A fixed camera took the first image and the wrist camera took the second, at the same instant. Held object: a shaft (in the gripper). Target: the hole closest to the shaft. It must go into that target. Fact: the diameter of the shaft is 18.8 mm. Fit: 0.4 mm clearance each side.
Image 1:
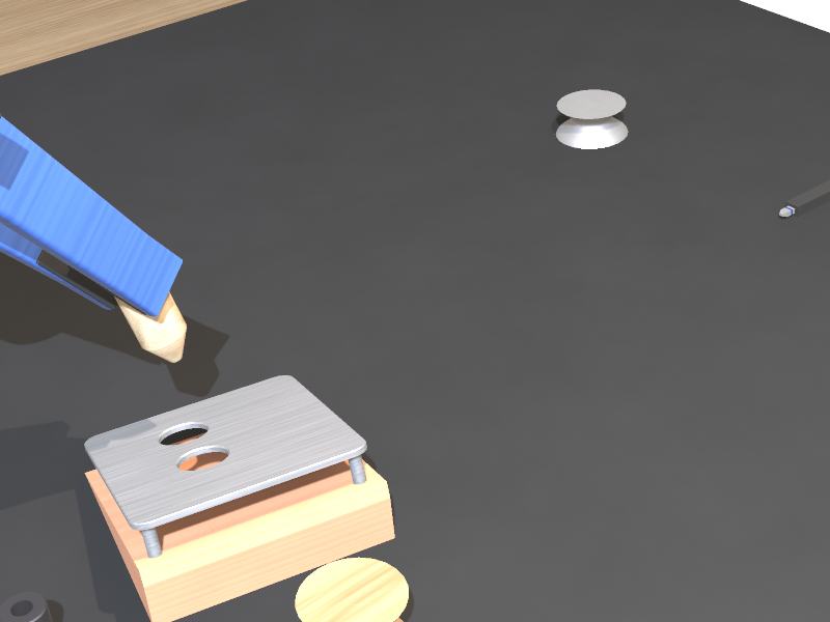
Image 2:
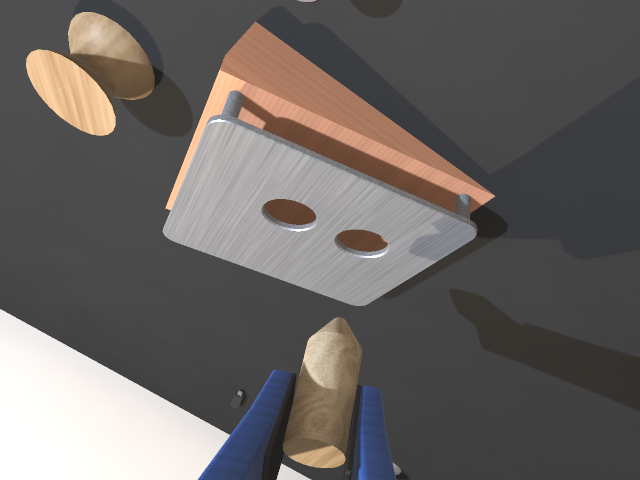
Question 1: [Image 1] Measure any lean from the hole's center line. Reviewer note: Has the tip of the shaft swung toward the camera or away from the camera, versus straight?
The tip has swung 9° away from the camera.
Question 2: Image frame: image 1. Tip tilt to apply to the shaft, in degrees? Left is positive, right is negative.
+12°
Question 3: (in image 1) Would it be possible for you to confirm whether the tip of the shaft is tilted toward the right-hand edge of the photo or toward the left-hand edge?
It is tilted toward the right-hand edge.
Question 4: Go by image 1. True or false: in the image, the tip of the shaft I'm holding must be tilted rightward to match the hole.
False
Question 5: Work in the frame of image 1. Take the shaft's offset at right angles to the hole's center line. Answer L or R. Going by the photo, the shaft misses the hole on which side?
R
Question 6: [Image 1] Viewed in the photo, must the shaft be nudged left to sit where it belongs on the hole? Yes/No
Yes
